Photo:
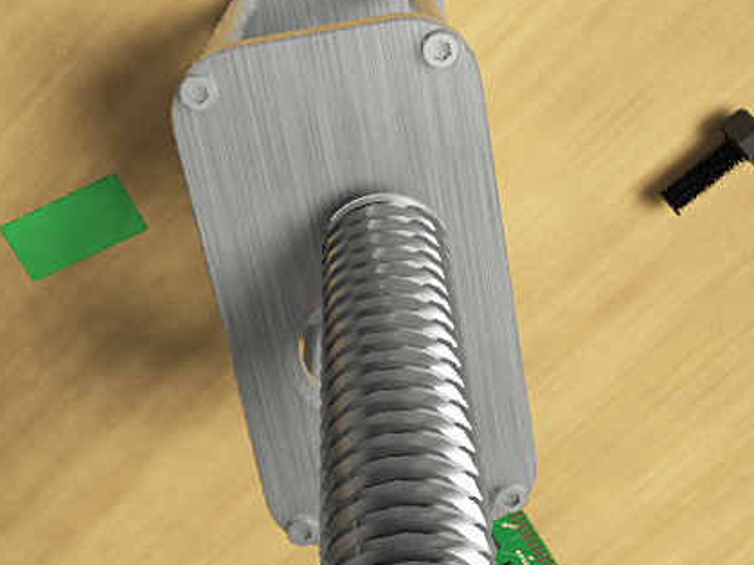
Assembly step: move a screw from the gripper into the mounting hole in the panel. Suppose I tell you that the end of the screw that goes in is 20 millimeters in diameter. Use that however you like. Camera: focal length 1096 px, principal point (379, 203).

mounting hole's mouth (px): (362, 355)
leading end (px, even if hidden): (384, 242)
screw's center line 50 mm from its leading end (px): (403, 496)
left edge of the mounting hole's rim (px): (298, 358)
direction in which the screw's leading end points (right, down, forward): [-0.04, -0.57, 0.82]
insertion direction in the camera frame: [-0.03, -0.35, 0.94]
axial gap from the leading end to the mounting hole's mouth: 2 mm
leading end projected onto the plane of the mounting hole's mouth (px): (383, 236)
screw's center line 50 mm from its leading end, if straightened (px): (397, 410)
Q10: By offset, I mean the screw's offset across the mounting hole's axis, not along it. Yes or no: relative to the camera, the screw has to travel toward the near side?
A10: No
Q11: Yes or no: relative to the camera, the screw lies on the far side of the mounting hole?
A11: No
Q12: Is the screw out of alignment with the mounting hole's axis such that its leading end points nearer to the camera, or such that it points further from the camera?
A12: nearer
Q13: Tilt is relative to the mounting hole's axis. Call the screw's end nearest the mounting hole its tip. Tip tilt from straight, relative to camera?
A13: 15° toward the camera.
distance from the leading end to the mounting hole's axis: 21 mm
